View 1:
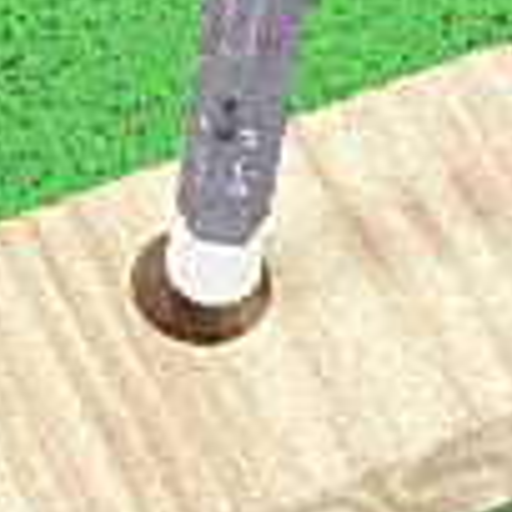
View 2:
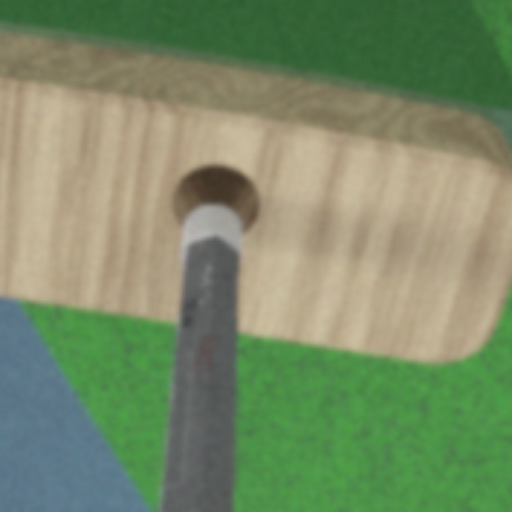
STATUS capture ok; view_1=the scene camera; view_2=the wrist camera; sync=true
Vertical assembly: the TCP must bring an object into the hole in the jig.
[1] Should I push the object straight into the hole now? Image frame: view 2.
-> Yes. It's lined up and straight, so slide it straight in.
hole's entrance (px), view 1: (201, 284)
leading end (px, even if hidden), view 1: (212, 269)
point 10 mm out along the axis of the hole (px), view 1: (208, 236)
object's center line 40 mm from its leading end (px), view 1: (247, 56)
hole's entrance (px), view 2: (216, 204)
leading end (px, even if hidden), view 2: (213, 228)
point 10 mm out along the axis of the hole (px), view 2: (214, 229)
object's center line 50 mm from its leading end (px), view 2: (203, 392)
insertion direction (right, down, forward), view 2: [0.00, -0.59, 0.81]
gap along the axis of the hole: 6.0 mm
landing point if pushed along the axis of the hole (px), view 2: (214, 212)
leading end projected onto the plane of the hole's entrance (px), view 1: (208, 297)
